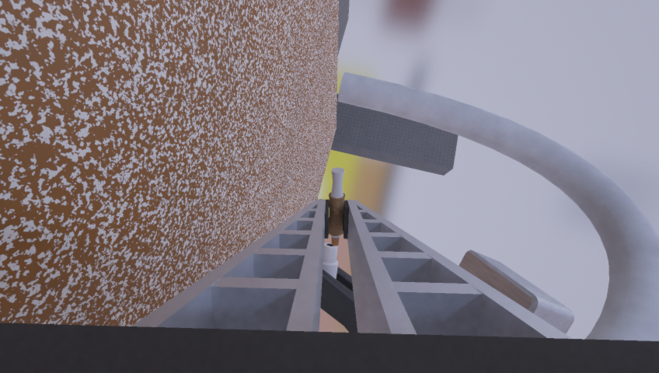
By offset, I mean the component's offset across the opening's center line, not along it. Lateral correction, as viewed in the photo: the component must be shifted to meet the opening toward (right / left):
Left
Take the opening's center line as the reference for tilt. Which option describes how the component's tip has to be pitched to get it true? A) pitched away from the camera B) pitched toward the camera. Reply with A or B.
B
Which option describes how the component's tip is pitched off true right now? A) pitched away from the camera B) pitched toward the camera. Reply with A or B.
A
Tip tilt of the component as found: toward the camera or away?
As found, the tip is tilted 21° away from the camera.
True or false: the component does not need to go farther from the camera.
False
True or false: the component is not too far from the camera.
True
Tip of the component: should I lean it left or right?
Left.
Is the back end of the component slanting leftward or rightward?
It slants leftward.
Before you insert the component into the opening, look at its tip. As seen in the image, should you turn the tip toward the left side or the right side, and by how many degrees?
The left side, 5 degrees
